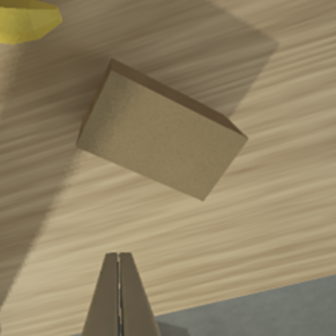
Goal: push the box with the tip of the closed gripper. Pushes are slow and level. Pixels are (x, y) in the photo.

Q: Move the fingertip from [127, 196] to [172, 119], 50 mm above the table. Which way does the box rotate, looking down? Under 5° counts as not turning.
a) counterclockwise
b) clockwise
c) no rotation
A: c
